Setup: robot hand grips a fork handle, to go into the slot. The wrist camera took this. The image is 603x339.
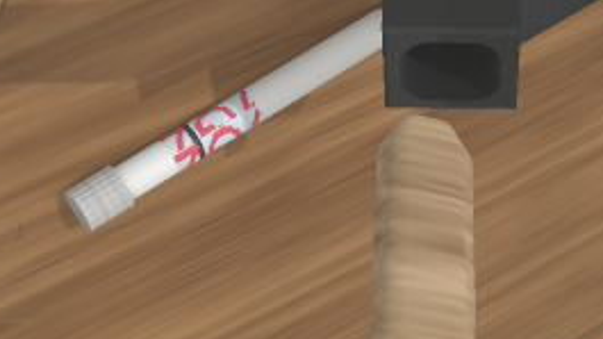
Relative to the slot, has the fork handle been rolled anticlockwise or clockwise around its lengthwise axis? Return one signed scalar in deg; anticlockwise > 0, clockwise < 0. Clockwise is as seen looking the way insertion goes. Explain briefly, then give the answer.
Across its leading end, its midline runs from (398, 124) to (452, 136)
Matched to the slot, that would run from (397, 130) to (453, 130)
So it's rolled about 16° clockwise
Answer: -16
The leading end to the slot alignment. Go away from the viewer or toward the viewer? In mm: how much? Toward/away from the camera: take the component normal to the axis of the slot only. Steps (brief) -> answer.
Leading end at (425, 130), slot at (451, 72)
Gap along the axis ≈ 8.5 mm
Pushed straight in, it lands at (426, 69)
Its miss has a component of 2.1 px toward the viewer
Scale that way ≈ 8.94 px/mm
Offset = 2.1 / 8.94 = 0.2 mm
Answer: 0.2 mm away
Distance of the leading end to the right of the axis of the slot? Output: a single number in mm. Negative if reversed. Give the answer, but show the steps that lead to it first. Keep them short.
Leading end at (425, 130), slot at (451, 72)
Gap along the axis ≈ 8.5 mm
Pushed straight in, it lands at (426, 69)
Its miss has a component of 24.9 px to the left
Scale that way ≈ 10.6 px/mm
Offset = 24.9 / 10.6 = 2.3 mm
Answer: -2.3
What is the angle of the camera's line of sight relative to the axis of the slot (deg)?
38
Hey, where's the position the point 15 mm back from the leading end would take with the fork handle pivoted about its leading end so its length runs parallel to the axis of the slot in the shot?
(424, 249)
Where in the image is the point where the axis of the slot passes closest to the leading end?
(451, 132)
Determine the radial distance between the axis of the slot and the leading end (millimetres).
2.4
